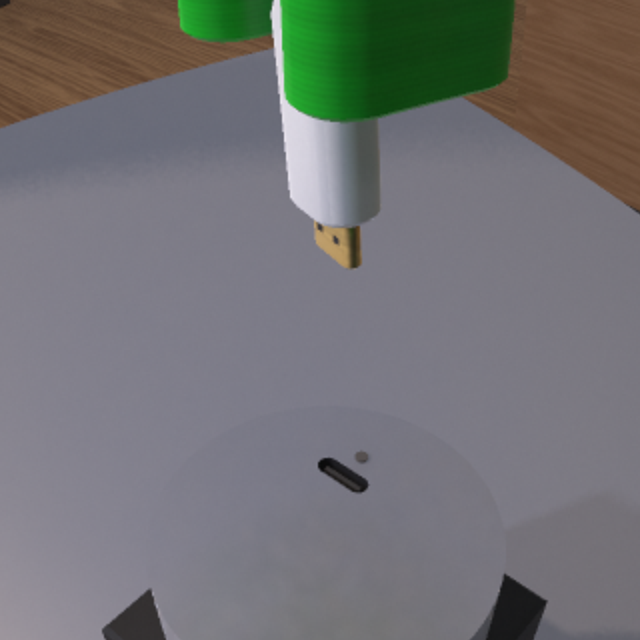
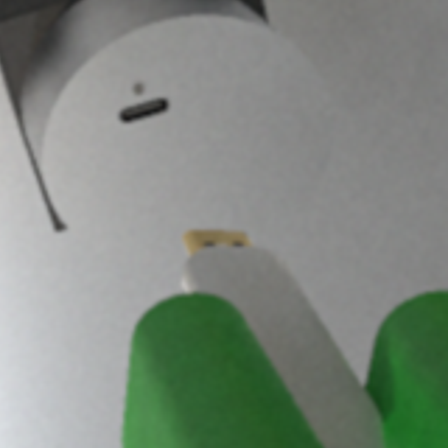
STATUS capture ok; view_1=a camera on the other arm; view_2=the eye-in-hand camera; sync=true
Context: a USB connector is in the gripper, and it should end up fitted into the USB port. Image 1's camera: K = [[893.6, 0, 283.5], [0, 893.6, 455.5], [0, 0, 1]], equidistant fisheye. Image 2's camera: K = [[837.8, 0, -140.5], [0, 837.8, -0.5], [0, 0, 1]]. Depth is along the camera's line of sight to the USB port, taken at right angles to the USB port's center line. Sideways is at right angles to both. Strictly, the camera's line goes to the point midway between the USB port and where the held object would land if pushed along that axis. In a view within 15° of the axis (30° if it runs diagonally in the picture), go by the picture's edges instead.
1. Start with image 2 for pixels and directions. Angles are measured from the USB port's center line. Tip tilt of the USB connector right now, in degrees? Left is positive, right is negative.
-4°
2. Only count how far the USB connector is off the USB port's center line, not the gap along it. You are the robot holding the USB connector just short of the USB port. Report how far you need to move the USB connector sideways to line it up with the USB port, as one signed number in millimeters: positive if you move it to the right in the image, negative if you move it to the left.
+1.7 mm
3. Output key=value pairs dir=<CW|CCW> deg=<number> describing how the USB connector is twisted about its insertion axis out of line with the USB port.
dir=CW deg=18
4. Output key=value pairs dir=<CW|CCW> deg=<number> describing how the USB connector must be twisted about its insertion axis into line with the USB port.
dir=CCW deg=18
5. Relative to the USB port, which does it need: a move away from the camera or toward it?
away
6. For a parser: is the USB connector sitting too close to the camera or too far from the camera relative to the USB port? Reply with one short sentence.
It is too close to the camera.
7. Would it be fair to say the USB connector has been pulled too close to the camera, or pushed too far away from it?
pulled
